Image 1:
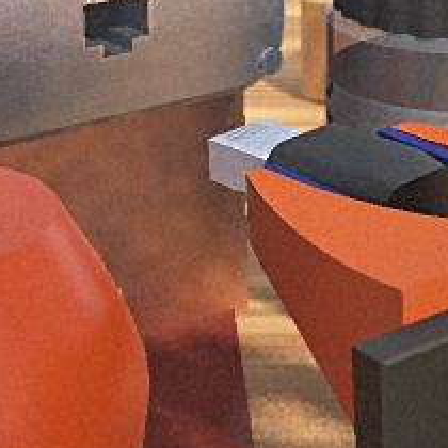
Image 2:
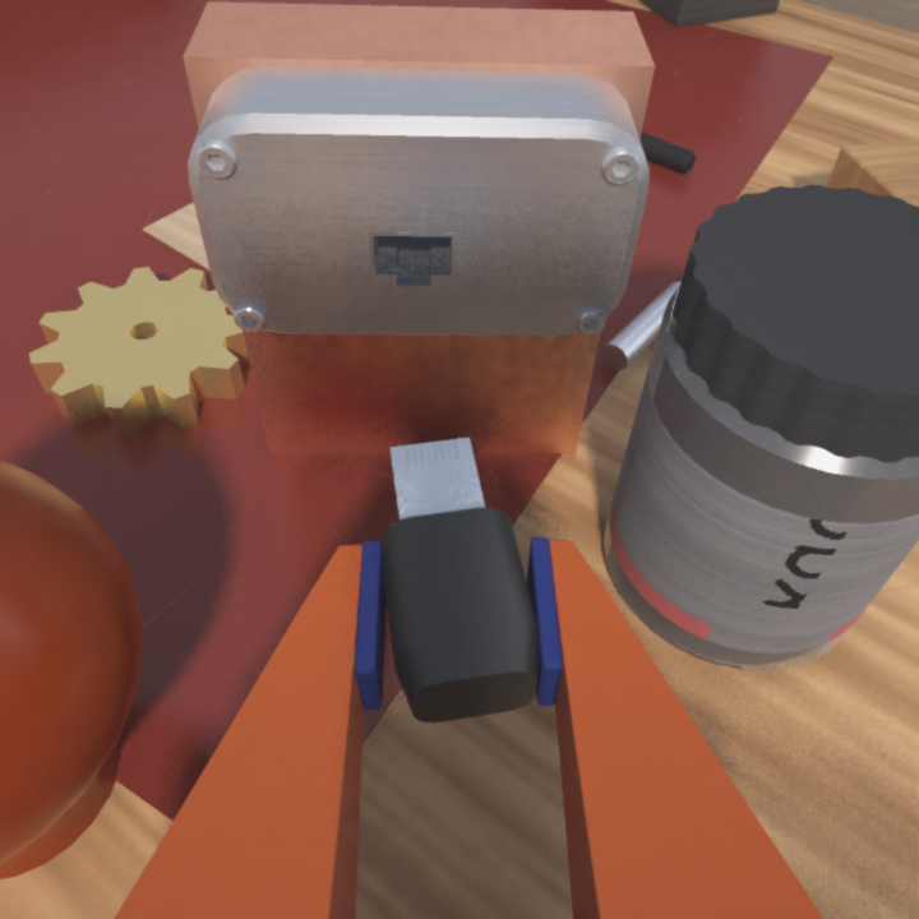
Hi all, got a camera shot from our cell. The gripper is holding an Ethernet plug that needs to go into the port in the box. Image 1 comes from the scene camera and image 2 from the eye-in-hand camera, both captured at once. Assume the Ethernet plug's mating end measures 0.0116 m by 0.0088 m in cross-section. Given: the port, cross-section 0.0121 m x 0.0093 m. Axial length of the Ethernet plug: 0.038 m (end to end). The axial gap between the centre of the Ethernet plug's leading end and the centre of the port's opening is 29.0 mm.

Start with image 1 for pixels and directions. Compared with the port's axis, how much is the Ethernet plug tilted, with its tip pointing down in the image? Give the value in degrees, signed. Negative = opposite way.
3
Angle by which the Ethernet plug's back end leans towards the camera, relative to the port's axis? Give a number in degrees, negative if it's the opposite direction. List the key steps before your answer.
If it were straight, the Ethernet plug would be seen about 39° from end-on
It's seen about 47° from end-on
Its back end leans 47 - 39 = 8° farther from the camera, so its tip points closer to the camera
=> -8
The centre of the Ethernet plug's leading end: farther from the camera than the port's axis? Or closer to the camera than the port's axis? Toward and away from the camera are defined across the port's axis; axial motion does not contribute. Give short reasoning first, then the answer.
Image 1: tip at (235, 148), port at (116, 20)
Image 2: tip at (430, 455), port at (413, 255)
Let g be the gap along the axis, d the offset away from image 1's camera, and s the offset downward in image 1
s ≈ 11.3 mm
In image 1 it looks 24.2 mm out along the axis: 0.57 g + 0.82 d - 0.03 s = 24.2
In image 2 it looks 3.4 mm across the axis (right is positive): 0.88 d - 0.47 s = 3.4
Solving: g = 28.8 mm, d = 9.9 mm
=> farther
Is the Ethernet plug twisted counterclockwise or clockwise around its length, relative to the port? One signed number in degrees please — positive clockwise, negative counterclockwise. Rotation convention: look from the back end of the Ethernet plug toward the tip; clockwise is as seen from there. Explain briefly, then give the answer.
Across its tip, its midline runs from (234, 121) to (237, 175)
Matched to the port, that would run from (235, 121) to (236, 175)
So it's rolled about 2° counterclockwise
=> -2
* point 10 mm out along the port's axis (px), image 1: (150, 33)
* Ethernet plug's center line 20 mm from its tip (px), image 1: (328, 181)
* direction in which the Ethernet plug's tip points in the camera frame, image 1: [-0.71, -0.22, 0.67]
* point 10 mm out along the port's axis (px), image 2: (411, 295)
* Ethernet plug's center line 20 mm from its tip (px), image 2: (451, 569)
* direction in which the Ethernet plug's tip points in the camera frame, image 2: [-0.16, -0.76, 0.63]
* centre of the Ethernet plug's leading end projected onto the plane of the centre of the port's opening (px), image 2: (430, 328)
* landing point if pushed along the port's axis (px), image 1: (134, 103)
